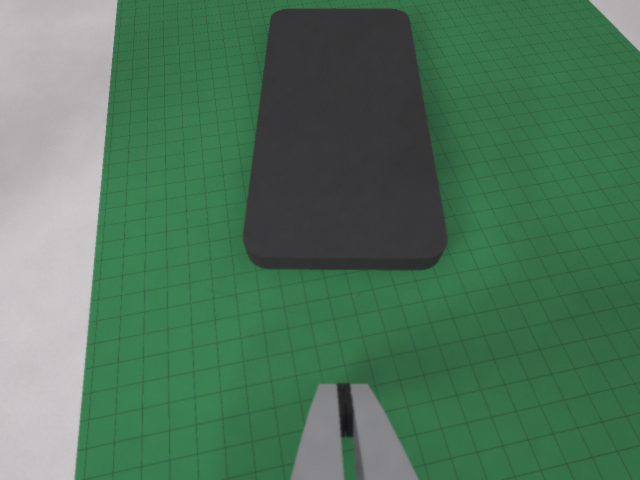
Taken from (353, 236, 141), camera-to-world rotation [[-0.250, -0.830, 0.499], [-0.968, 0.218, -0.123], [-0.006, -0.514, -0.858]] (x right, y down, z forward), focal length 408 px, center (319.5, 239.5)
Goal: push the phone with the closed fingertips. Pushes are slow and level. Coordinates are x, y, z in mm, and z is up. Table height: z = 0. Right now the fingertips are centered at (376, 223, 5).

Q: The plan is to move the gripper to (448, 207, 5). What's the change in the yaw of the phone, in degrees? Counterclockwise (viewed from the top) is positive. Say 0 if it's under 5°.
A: 0
